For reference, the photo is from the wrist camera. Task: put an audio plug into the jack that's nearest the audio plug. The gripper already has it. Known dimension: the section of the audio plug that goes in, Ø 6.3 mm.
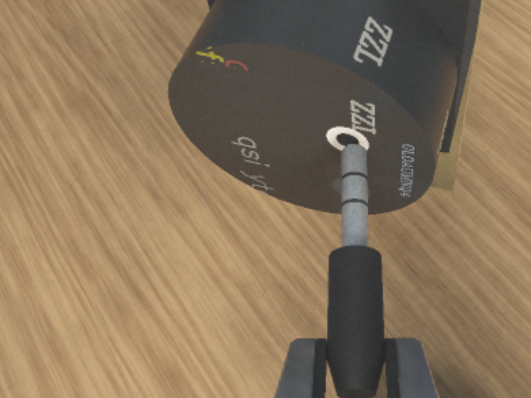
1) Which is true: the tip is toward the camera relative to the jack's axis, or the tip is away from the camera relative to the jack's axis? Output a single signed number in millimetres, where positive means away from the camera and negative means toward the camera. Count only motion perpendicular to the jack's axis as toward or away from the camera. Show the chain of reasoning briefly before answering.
Tip at (354, 148), jack at (347, 140)
Gap along the axis ≈ 5.3 mm
Pushed straight in, it lands at (359, 132)
Its miss has a component of 11.9 px toward the camera
Scale that way ≈ 2.06 px/mm
Offset = 11.9 / 2.06 = 5.8 mm
=> -5.8

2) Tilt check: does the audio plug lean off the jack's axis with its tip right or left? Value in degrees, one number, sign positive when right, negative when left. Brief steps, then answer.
Tip at (354, 148)
50 mm back along its center line: (355, 346)
If it were straight, that would be at (289, 339)
The difference has a component of 64.8 px right
At about 4.77 px/mm, that's 64.8 / 4.77 = 13.6 mm
Its back end leans asin(13.6 / 50) = 16° that way, so its tip points left
=> -16

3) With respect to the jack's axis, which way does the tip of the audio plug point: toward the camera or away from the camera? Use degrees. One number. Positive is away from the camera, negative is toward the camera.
4
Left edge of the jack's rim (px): (336, 136)
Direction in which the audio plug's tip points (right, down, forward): [0.00, -0.77, 0.64]
